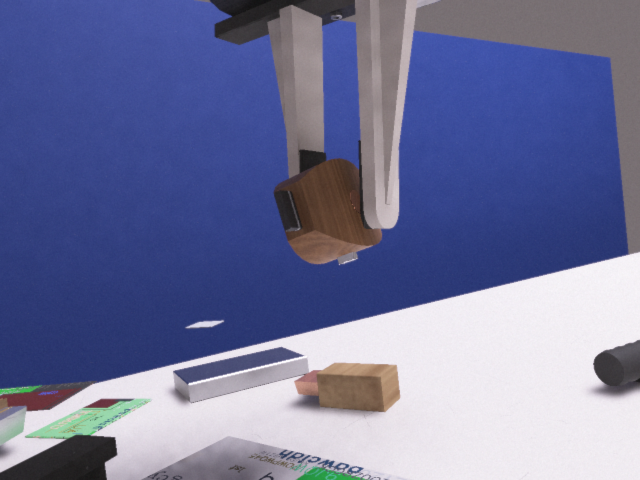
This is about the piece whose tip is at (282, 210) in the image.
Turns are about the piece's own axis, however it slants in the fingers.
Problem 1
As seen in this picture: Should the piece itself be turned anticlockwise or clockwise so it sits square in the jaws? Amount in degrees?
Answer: 18° clockwise
